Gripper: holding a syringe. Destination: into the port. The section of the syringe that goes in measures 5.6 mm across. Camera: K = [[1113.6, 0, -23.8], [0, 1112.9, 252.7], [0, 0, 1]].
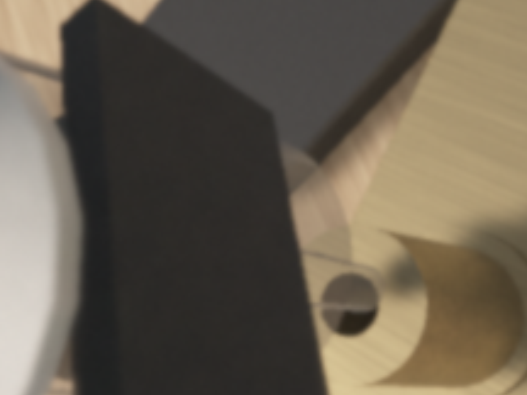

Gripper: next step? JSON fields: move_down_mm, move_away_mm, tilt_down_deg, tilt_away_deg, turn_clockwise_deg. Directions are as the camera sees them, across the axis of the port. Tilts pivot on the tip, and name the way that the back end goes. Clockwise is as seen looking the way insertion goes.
{"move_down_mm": 1.8, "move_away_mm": 2.4, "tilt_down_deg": 1, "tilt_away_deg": 3, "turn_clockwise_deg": 0}
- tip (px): (363, 287)
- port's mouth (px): (349, 304)
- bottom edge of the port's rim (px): (345, 337)
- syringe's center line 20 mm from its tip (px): (251, 269)
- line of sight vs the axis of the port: 30°
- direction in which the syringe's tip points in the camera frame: [0.72, 0.10, 0.69]
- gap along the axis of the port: 2 mm
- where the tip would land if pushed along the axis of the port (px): (373, 289)
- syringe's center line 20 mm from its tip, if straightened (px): (241, 271)
